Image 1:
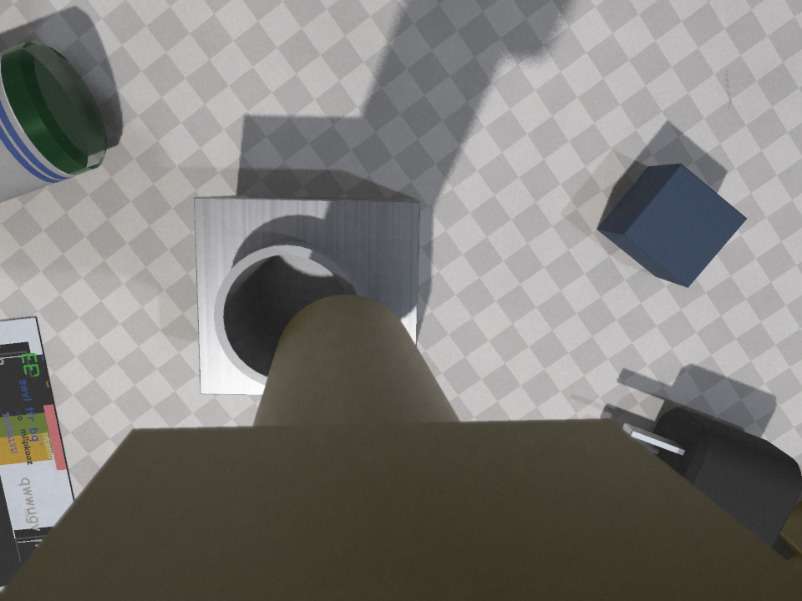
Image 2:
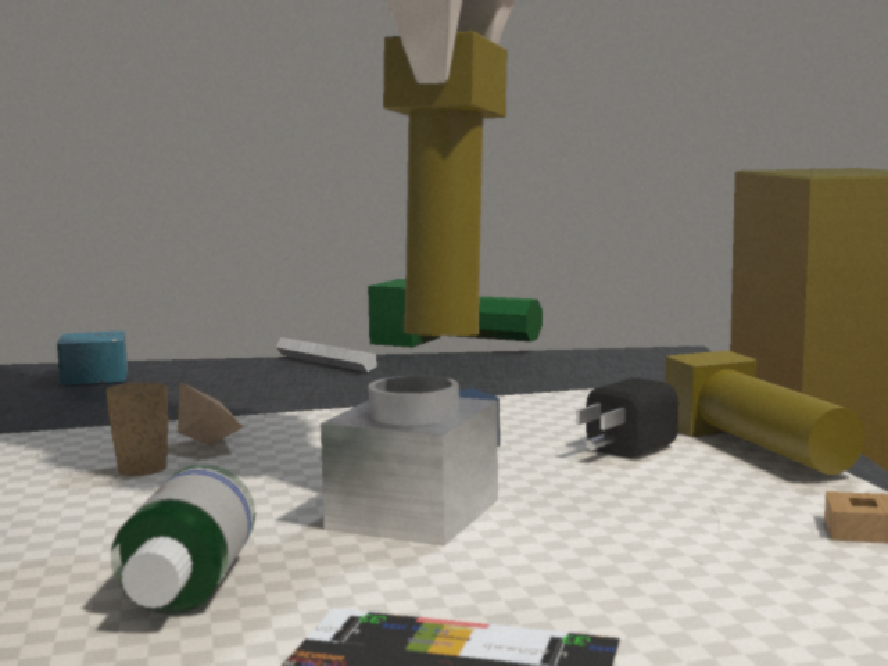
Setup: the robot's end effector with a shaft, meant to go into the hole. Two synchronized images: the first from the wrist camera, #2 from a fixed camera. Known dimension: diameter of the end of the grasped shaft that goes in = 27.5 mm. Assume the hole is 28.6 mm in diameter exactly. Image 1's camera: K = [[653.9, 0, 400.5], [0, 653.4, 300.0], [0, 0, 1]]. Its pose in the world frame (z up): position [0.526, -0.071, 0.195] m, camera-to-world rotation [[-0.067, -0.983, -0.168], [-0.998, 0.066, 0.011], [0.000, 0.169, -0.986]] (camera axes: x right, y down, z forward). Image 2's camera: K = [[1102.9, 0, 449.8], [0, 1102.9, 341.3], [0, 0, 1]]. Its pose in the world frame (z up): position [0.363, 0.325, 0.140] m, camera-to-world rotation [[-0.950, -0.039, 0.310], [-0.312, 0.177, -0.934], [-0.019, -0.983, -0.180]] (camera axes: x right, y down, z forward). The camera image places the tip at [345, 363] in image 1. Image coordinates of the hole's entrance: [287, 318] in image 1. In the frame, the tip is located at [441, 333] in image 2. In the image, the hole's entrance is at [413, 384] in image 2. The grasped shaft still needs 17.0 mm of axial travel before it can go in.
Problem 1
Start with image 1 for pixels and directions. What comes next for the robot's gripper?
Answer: Tilt the shaft's rear end 6 degrees left, pivoting on its tip. Shift the shaft 1.42 cm left and 0.55 cm up in the image. Then guide it straight in.
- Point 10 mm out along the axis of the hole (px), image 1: [279, 328]
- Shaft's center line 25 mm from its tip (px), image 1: [350, 403]
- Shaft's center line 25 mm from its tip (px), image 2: [442, 265]
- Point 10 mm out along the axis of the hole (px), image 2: [412, 357]
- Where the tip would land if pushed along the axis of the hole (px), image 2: [442, 377]
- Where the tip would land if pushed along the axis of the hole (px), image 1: [352, 343]
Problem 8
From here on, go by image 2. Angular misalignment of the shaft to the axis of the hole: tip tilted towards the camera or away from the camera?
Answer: Towards
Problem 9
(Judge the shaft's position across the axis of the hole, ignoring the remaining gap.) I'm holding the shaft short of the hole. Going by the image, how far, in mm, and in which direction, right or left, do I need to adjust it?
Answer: 10.7 mm, left
